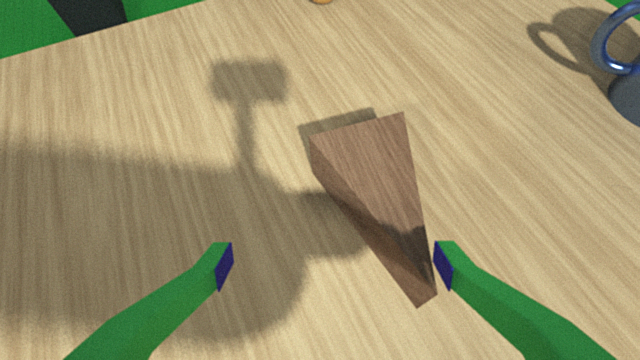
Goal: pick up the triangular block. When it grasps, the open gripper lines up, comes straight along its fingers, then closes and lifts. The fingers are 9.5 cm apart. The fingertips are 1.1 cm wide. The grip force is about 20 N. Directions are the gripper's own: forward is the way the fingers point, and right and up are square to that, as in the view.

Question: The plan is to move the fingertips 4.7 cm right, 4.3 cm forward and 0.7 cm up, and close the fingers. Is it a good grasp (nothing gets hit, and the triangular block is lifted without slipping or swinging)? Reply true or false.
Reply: true

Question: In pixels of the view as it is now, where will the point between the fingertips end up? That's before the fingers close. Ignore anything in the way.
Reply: [410, 201]
